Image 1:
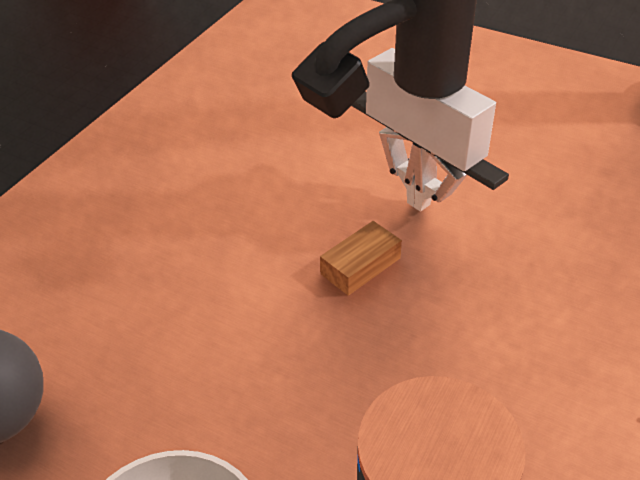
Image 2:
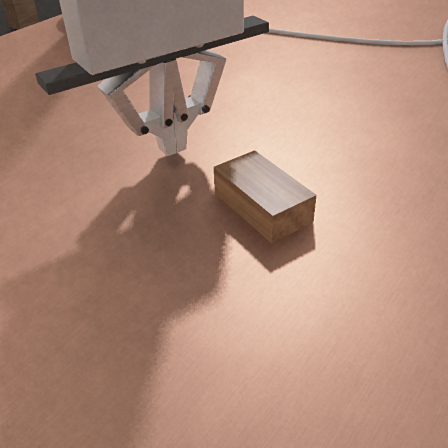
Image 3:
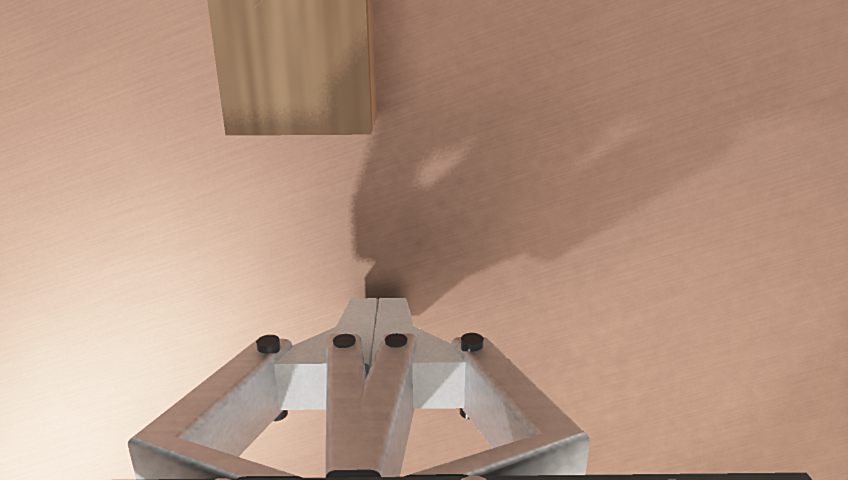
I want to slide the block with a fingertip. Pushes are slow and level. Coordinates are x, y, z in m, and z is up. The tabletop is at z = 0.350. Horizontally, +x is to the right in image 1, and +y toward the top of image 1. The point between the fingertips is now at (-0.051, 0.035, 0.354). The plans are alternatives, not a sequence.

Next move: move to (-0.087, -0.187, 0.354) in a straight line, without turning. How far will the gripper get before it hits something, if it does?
About 0.051 m

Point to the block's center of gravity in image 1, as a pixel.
(361, 257)

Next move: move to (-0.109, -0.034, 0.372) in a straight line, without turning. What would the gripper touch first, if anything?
The block

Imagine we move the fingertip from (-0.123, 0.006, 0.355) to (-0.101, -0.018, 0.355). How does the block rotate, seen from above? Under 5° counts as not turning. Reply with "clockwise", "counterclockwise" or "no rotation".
no rotation

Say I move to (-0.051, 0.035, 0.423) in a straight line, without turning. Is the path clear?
Yes.
